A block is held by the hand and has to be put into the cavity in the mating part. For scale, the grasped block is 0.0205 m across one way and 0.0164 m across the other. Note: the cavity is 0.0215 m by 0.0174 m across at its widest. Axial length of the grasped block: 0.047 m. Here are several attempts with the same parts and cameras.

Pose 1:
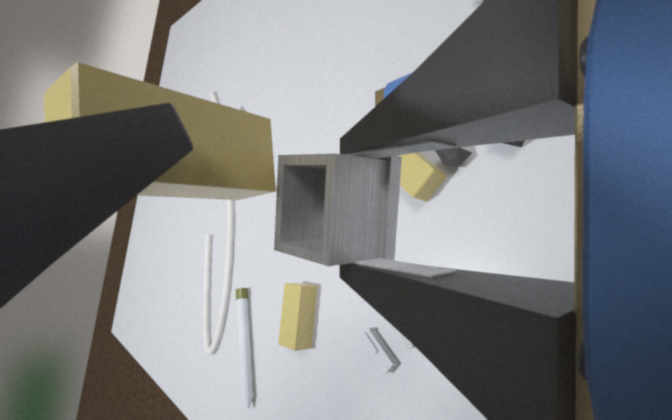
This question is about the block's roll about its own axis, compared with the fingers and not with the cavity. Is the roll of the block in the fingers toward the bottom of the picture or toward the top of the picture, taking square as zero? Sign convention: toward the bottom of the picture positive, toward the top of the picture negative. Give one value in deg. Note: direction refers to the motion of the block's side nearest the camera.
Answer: -13
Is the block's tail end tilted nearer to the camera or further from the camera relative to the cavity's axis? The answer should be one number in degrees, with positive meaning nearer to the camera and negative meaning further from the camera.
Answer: 9
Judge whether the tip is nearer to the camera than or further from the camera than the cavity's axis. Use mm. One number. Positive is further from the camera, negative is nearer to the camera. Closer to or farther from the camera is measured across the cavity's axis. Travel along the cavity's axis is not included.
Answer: 19
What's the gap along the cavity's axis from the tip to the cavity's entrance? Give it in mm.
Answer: 2 mm

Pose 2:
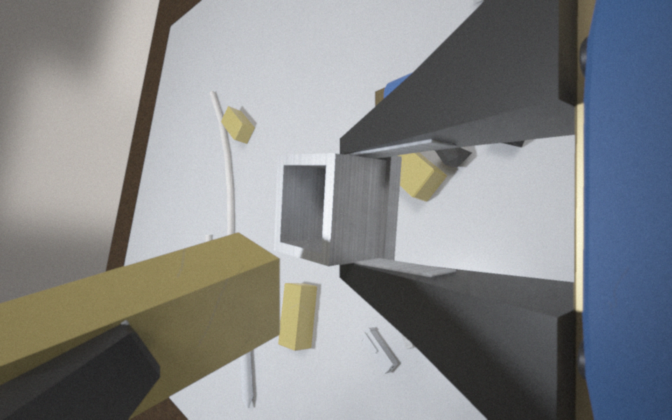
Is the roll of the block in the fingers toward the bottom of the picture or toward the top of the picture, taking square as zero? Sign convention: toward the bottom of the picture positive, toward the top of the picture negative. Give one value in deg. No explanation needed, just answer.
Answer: 13
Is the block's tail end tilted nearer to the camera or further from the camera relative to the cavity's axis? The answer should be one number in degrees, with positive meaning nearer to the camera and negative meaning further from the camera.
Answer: -2
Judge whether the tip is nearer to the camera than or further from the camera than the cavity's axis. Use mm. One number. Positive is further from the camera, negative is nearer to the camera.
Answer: 3
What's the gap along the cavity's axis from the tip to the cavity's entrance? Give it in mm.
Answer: 12 mm

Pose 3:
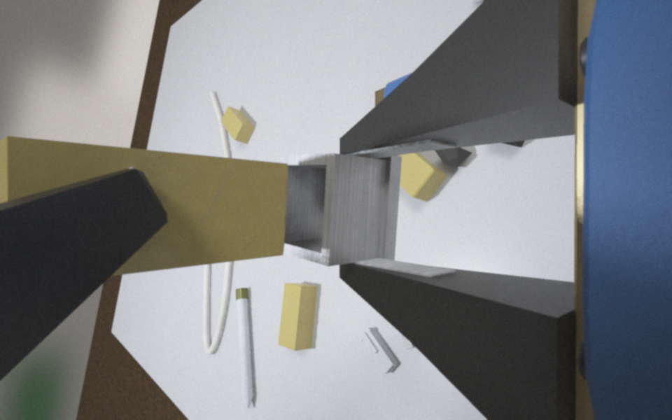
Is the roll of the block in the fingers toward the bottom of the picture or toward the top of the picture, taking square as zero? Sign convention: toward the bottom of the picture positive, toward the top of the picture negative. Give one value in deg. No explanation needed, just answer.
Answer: 0
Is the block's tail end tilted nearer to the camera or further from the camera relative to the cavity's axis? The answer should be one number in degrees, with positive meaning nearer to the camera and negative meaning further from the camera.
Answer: 0
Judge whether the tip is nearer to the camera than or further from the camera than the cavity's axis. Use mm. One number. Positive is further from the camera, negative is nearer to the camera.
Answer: 0
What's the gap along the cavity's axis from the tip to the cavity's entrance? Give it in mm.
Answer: 10 mm
